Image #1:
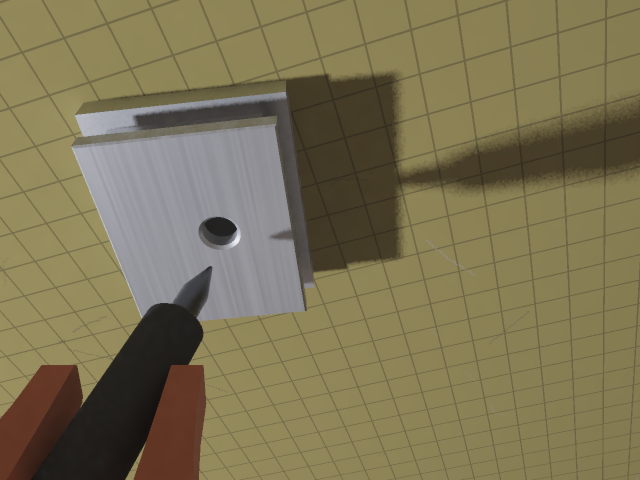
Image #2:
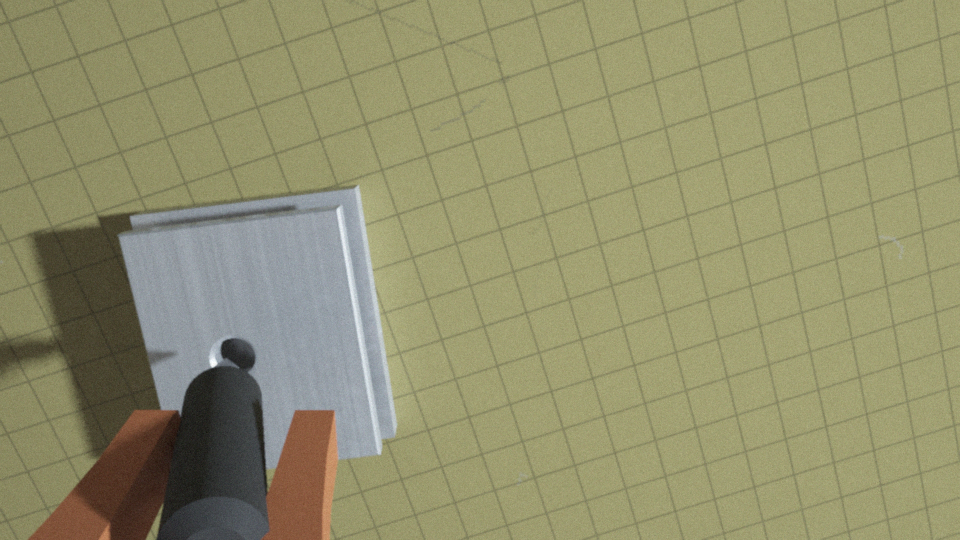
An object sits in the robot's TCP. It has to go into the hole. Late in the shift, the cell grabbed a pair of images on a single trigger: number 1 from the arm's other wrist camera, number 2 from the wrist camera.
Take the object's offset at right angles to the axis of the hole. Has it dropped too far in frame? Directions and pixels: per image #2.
No

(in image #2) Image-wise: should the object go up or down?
Down

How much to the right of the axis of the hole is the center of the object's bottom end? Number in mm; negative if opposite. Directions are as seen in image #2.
1

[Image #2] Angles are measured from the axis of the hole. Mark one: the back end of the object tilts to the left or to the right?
right

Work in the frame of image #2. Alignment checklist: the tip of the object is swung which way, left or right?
left
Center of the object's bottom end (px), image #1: [210, 267]
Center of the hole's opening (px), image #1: [219, 233]
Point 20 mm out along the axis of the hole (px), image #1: [207, 300]
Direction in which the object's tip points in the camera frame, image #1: [0.23, -0.59, 0.77]
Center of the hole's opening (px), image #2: [234, 358]
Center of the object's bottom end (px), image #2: [226, 360]
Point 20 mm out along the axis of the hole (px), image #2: [195, 406]
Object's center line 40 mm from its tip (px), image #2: [218, 483]
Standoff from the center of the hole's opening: 8 mm
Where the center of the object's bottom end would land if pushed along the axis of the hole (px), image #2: [239, 344]
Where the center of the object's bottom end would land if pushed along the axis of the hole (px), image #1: [215, 243]
